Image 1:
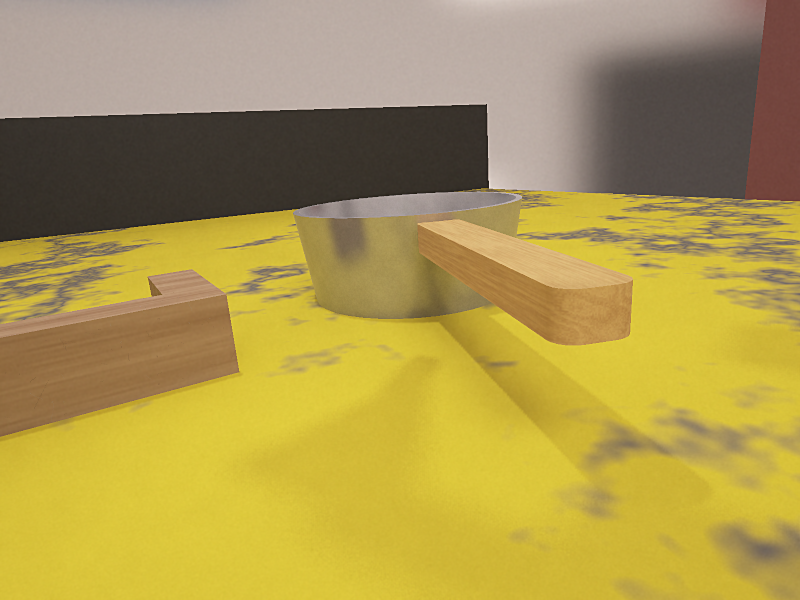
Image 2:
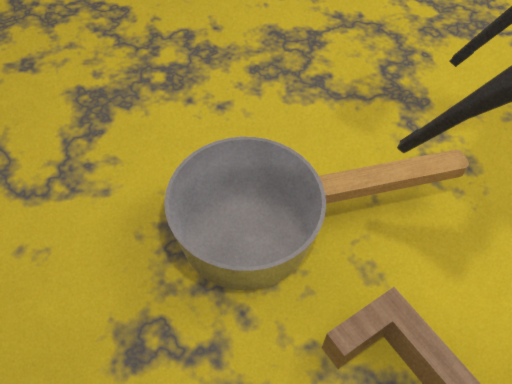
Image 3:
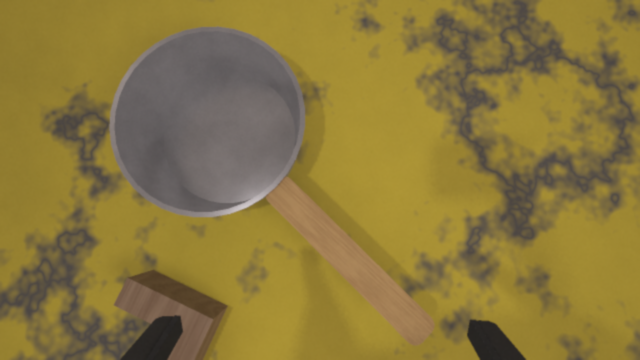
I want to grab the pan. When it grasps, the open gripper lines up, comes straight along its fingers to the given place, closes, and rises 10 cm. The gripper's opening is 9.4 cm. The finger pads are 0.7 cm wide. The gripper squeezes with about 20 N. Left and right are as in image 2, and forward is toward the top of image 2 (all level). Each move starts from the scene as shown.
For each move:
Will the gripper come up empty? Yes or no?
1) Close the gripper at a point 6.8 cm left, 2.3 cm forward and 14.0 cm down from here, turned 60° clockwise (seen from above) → Yes
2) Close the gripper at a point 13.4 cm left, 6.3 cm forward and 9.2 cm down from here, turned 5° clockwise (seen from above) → Yes
